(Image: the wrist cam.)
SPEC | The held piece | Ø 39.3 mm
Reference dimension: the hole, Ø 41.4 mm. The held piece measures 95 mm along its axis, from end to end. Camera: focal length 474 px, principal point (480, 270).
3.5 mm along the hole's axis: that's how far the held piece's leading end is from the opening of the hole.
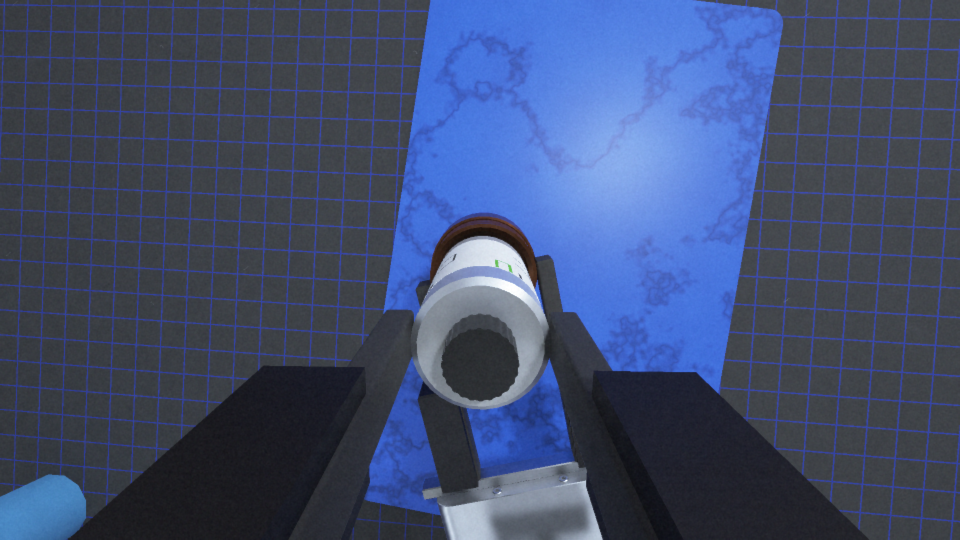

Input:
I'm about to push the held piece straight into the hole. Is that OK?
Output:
Yes. It's lined up and straight, so push it straight in.
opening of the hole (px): (483, 277)
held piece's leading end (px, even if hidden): (482, 278)
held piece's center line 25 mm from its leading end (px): (482, 293)
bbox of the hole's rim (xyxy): [438, 232, 528, 320]
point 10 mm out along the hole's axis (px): (483, 282)
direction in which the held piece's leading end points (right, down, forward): [0.01, -0.21, 0.98]
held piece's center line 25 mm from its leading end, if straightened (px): (482, 293)
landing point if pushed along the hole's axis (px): (482, 277)
